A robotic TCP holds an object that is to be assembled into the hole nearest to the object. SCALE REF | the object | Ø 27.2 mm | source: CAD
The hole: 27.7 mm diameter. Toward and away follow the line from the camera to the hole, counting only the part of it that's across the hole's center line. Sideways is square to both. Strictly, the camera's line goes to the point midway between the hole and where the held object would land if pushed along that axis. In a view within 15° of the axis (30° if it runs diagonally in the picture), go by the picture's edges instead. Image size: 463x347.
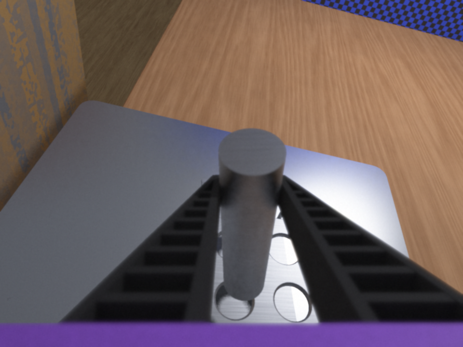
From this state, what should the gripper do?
Tilt the object's top 10° to the right and 5° away from the viewer, pivoting on its bottom. Then push it straight in.
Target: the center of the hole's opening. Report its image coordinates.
(234, 299)
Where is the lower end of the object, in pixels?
(243, 280)
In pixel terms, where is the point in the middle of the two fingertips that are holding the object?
(248, 187)
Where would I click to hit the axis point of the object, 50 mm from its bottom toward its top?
(246, 241)
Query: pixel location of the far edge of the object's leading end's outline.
(252, 263)
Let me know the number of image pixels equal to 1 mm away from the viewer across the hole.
1.3
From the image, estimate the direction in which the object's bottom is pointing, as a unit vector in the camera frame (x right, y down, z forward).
[0.00, 0.67, 0.74]
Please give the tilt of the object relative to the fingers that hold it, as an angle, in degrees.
57°
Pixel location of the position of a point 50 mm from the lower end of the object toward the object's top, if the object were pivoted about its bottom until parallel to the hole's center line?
(264, 242)
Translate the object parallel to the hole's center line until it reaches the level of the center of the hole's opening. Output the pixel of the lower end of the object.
(234, 298)
